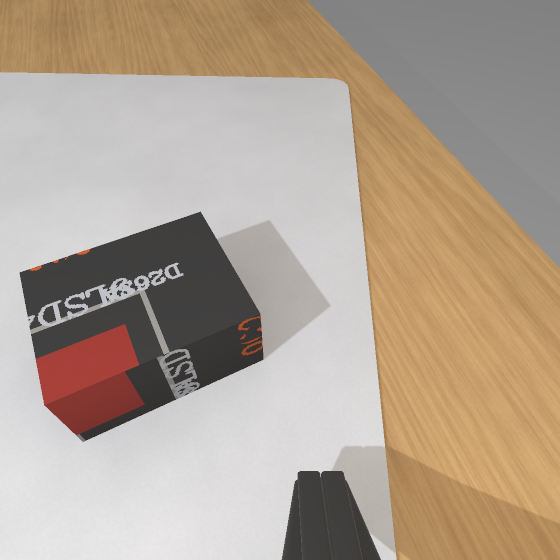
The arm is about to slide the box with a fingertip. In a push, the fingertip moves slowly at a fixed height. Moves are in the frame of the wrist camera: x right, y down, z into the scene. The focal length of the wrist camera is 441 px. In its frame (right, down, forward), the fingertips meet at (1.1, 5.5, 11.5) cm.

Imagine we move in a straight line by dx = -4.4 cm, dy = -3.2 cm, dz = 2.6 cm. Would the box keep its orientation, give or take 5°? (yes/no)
yes

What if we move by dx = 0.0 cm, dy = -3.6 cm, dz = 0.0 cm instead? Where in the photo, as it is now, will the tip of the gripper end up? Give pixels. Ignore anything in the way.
(320, 353)

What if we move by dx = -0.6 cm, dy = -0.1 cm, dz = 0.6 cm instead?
(295, 477)

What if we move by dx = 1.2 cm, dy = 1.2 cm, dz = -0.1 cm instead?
(365, 539)

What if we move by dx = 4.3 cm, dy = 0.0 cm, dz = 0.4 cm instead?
(478, 483)
